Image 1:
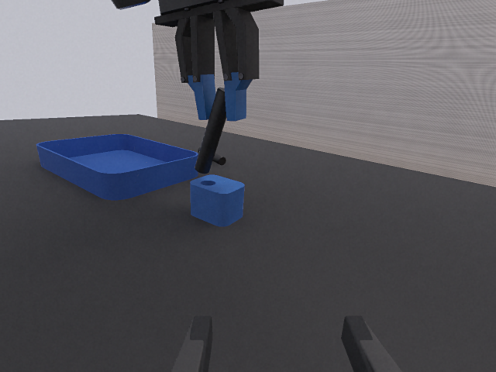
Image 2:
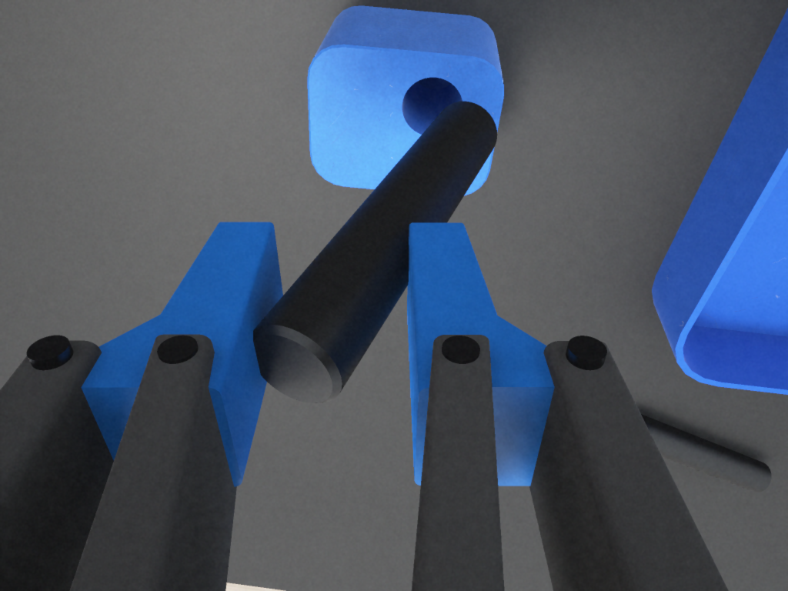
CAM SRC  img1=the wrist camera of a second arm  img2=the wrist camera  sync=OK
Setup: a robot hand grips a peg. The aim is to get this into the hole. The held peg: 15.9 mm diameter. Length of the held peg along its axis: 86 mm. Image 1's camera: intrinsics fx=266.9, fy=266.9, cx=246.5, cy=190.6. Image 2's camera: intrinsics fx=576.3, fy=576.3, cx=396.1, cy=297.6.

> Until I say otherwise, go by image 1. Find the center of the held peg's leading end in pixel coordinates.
[201, 170]
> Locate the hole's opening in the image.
[208, 182]
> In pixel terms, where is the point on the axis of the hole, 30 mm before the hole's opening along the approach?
[208, 155]
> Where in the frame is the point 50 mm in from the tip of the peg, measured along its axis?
[215, 126]
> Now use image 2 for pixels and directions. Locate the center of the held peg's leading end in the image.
[467, 131]
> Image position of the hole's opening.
[432, 107]
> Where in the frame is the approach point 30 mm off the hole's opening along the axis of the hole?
[428, 161]
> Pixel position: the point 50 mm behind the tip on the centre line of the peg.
[387, 239]
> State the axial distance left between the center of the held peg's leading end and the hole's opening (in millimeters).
12.0 mm
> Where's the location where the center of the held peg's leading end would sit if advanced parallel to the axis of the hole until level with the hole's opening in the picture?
[466, 111]
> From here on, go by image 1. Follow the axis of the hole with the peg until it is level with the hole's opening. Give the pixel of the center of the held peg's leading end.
[201, 180]
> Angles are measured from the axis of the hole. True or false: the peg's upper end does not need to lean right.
true
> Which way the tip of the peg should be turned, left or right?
It should be turned to the right.
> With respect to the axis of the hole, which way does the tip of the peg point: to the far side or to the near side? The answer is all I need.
far side
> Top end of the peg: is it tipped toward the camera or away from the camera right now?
toward
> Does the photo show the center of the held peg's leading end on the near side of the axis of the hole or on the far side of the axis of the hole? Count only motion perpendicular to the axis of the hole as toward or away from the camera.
far side
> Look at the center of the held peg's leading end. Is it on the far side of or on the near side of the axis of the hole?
far side
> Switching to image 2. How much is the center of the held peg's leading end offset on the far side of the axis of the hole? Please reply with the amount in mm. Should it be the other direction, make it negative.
+1.1
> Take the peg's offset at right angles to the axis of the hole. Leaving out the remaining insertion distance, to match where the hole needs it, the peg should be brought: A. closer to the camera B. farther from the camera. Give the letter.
A
